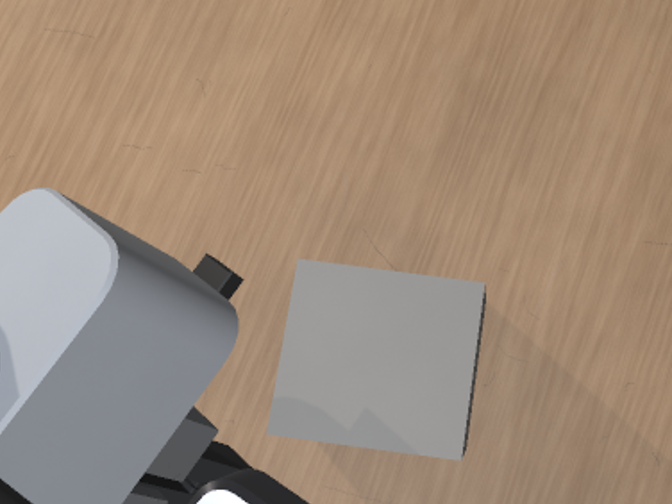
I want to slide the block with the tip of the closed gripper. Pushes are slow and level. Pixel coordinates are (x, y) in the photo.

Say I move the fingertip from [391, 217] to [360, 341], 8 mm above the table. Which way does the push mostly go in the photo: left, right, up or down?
down

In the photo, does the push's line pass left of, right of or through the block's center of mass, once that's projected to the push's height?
Left of it

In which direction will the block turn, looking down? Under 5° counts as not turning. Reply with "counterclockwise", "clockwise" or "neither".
counterclockwise
